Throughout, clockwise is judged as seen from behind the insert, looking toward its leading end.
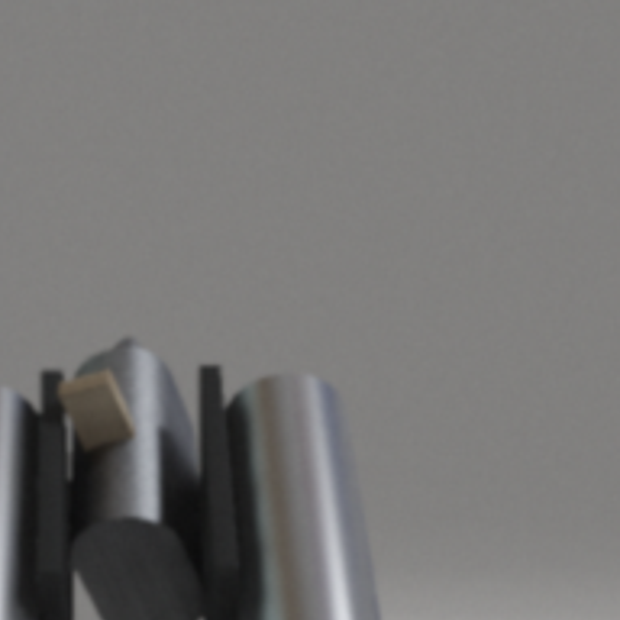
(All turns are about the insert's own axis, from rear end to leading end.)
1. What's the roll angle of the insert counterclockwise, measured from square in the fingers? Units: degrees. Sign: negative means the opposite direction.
17
